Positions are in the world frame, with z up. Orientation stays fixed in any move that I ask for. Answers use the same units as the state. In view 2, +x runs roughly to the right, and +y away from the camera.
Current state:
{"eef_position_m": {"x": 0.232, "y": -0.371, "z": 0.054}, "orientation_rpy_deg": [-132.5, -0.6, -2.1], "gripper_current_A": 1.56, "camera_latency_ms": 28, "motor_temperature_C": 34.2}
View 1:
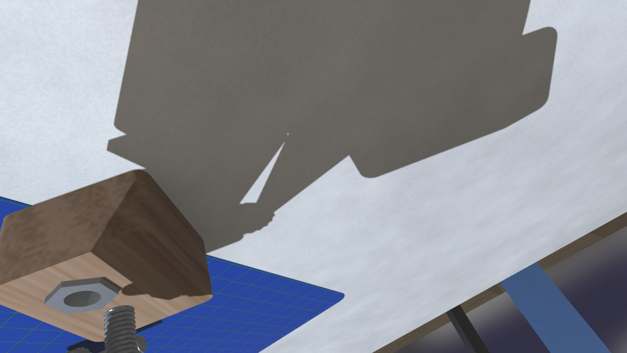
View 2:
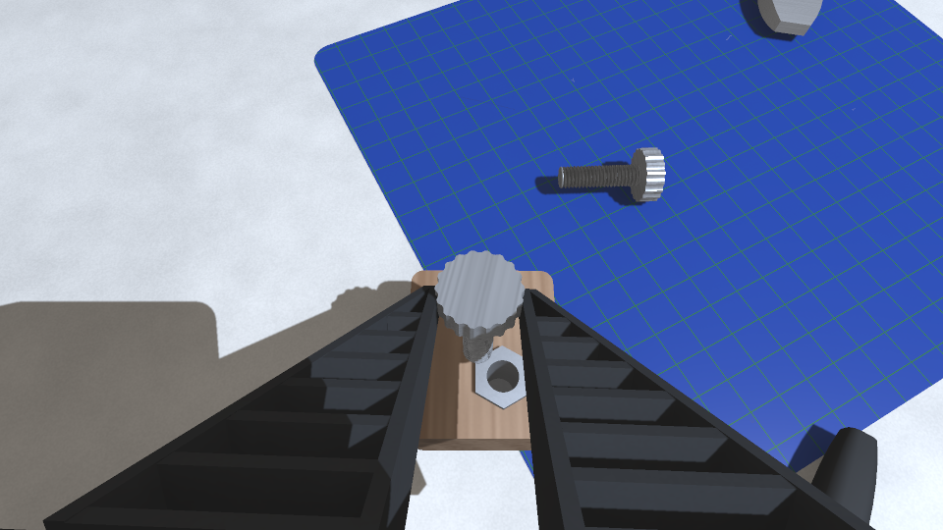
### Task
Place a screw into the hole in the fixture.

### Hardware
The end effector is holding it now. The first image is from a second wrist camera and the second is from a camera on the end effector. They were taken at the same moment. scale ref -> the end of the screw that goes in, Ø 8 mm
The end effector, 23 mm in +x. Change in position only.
{"x": 0.023, "y": 0.000, "z": 0.000}

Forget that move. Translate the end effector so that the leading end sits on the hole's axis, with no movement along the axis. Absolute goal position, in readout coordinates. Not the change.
{"x": 0.239, "y": -0.377, "z": 0.054}
